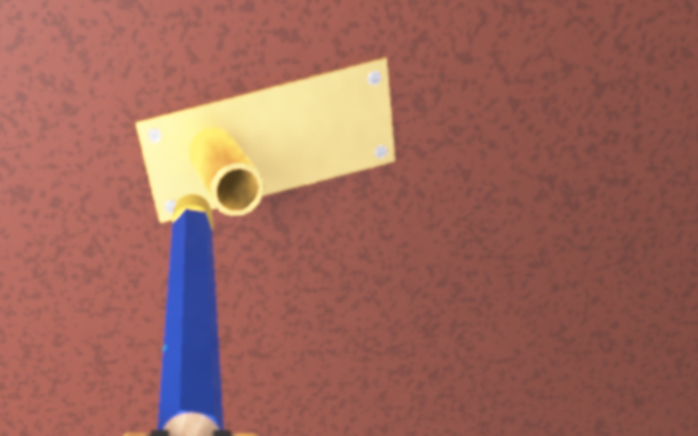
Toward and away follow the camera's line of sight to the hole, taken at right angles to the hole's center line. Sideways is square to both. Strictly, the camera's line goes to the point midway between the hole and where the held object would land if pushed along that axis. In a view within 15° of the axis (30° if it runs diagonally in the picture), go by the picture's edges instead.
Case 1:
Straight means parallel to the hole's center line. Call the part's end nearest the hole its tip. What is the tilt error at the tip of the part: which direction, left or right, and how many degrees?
Right, 7°
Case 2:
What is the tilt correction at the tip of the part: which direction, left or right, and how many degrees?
Left, 7°
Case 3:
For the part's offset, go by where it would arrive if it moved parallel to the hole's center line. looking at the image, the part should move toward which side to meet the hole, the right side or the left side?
the right side
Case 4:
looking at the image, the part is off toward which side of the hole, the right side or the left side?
the left side
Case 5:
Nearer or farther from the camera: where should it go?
farther
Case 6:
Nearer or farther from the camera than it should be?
nearer
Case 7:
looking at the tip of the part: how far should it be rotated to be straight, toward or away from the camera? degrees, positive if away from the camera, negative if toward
-7°
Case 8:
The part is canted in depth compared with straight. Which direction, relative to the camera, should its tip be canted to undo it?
Toward the camera
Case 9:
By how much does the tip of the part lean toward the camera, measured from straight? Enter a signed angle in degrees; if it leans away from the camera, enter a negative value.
-7°
